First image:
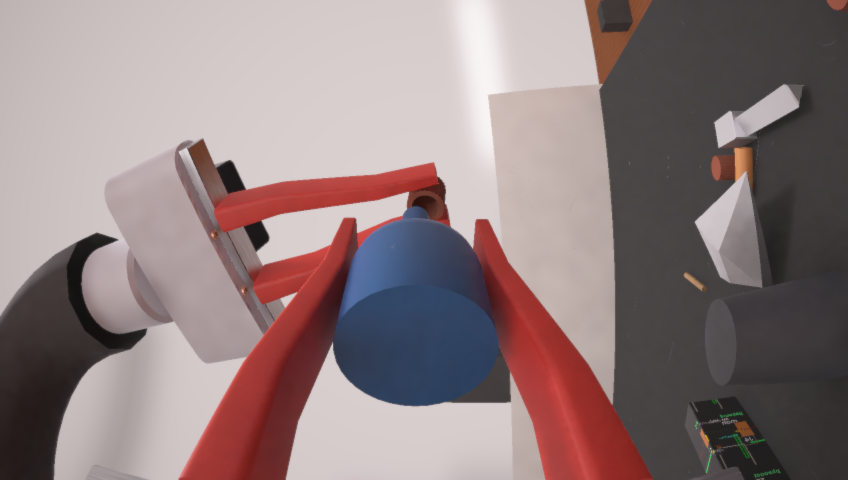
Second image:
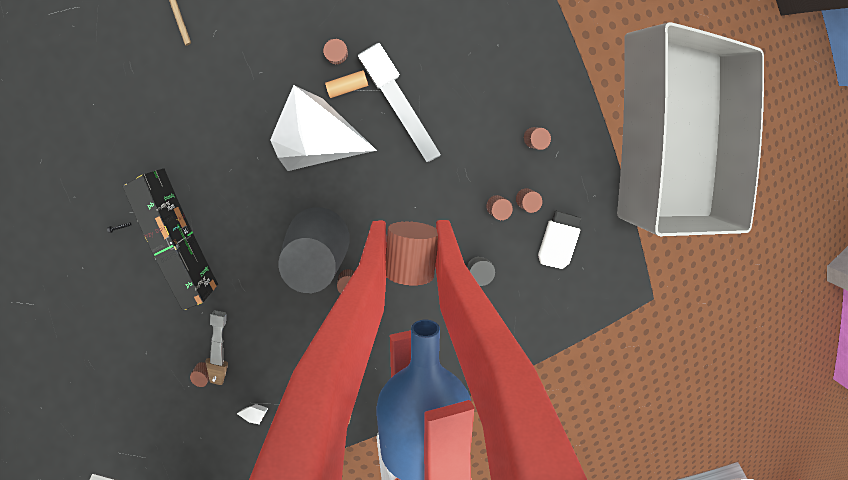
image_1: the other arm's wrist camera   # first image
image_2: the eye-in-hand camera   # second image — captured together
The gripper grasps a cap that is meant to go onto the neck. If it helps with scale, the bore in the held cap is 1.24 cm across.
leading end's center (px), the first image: [425, 207]
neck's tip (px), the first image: [415, 218]
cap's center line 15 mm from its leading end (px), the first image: [427, 190]
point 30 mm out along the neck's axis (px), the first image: [415, 190]
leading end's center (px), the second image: [409, 274]
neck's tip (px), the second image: [425, 328]
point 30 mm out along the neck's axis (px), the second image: [426, 258]
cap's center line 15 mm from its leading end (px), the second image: [413, 233]
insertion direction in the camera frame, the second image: [-0.01, 0.88, 0.47]
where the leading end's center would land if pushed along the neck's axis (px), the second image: [409, 323]
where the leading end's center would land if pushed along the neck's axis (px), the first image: [426, 229]
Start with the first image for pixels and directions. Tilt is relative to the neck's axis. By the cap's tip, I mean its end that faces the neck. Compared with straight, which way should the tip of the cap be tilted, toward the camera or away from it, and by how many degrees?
Toward the camera, 7.8°
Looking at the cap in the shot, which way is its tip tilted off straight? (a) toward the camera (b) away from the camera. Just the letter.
b
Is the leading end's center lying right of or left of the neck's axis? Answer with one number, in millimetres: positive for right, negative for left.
4.3
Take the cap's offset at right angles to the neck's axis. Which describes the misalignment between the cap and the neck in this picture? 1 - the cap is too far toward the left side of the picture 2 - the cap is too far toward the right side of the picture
2
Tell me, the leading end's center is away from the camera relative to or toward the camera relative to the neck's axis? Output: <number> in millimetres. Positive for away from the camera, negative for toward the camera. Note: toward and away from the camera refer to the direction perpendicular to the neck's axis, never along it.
4.9
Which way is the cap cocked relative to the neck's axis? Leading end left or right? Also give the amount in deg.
left, 5.6°
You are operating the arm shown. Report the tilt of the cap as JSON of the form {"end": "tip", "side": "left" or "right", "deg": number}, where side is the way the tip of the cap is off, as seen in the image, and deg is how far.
{"end": "tip", "side": "left", "deg": 5.6}
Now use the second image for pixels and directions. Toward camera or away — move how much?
2.8 mm toward the camera.
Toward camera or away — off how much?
2.8 mm away from the camera.
